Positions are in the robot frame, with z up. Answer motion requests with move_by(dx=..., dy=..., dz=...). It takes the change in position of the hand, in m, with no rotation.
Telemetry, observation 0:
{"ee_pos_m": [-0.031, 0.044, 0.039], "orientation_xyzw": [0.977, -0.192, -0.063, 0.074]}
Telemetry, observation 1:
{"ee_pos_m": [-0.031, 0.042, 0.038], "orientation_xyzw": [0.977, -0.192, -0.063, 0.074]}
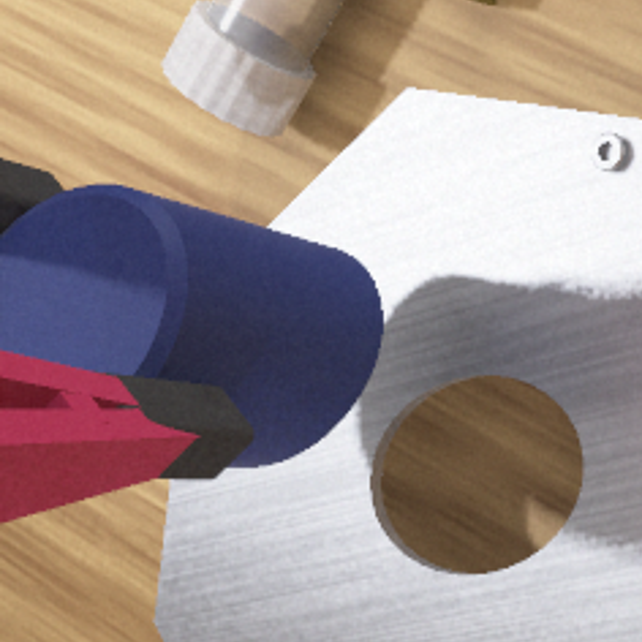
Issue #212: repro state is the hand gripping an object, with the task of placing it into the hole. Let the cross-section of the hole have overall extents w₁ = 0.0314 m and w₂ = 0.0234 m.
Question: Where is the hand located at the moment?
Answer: [-0.031, 0.042, 0.038]

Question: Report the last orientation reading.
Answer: [0.977, -0.192, -0.063, 0.074]

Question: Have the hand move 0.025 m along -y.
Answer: move_by(dx=0.000, dy=-0.025, dz=0.000)

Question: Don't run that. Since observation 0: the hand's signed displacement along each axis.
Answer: [0.000, -0.002, -0.001]

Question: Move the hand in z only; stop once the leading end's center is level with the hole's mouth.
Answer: move_by(dx=0.000, dy=0.000, dz=-0.013)
